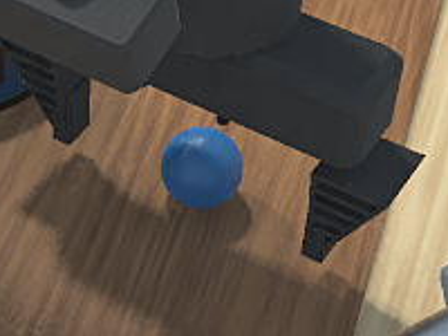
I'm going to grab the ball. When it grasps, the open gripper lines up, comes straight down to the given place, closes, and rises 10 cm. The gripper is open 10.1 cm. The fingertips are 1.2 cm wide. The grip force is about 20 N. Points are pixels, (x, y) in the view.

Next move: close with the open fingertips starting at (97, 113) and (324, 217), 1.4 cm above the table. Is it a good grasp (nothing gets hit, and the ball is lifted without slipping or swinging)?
Yes
